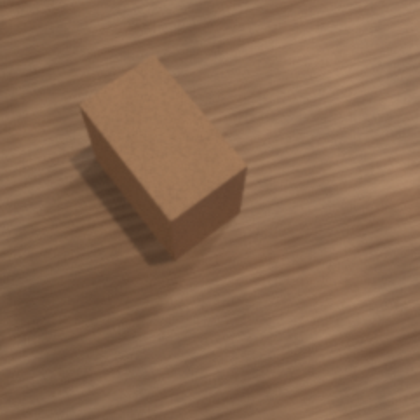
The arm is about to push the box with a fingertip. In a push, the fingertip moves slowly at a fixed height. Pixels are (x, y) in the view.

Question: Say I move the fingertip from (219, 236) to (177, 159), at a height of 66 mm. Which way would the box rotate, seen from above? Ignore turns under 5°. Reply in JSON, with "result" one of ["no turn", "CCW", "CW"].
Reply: {"result": "no turn"}
